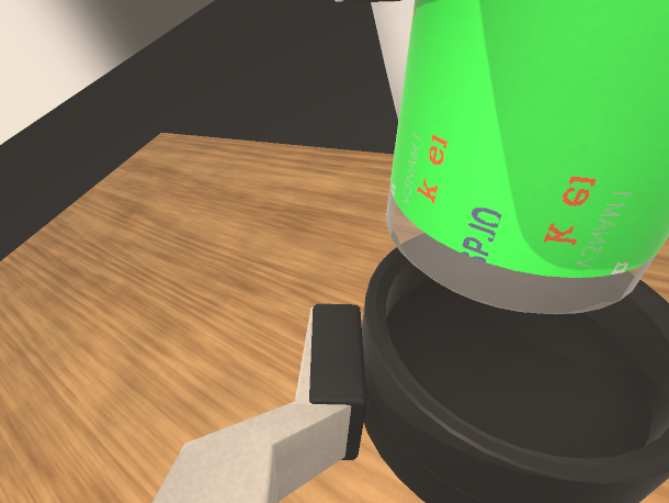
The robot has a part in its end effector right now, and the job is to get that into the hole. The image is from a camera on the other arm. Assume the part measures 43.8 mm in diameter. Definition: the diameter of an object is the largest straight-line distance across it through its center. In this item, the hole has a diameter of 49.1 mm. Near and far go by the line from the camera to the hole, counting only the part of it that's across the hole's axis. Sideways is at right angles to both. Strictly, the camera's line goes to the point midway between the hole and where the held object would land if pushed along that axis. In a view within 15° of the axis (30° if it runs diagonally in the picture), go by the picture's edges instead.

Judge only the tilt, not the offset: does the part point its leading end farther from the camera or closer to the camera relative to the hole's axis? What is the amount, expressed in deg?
Closer, 0.3°

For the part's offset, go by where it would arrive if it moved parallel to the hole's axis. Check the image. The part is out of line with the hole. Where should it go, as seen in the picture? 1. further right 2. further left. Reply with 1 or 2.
1

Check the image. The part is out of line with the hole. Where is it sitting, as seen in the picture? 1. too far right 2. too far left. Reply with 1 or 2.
2

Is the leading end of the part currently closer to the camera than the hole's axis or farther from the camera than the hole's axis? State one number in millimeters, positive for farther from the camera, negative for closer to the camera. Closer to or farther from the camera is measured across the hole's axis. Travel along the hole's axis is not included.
9

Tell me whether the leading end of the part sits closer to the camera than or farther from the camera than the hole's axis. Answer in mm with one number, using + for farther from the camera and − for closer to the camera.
9
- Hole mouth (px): (526, 316)
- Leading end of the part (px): (502, 235)
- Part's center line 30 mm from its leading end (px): (562, 65)
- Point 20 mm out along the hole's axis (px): (569, 223)
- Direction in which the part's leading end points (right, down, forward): [-0.01, 0.77, 0.64]
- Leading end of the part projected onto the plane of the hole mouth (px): (490, 270)
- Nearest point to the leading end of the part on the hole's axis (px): (542, 281)
